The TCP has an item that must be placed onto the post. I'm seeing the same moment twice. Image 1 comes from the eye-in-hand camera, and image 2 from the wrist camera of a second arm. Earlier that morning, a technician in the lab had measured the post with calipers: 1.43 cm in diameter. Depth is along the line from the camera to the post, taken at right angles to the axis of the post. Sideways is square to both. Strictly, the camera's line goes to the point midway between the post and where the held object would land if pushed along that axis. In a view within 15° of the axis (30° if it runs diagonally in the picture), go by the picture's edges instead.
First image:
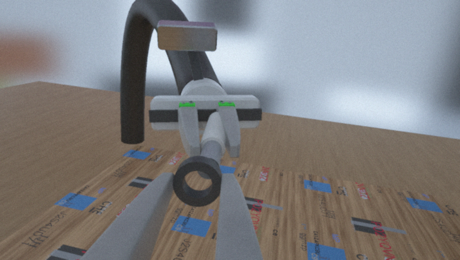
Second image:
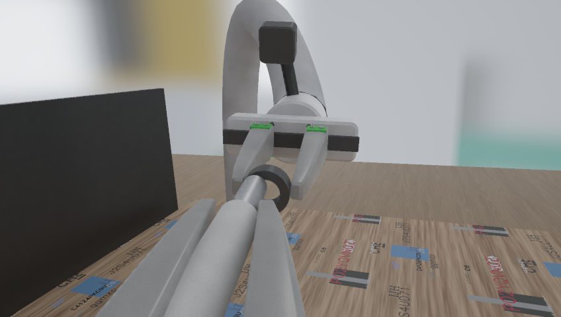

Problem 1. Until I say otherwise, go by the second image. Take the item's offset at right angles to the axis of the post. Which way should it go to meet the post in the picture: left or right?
Left

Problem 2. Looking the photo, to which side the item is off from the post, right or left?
Right

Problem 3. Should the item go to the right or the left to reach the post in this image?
The left

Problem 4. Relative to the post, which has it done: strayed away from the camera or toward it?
away

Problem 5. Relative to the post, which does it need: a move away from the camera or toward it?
toward
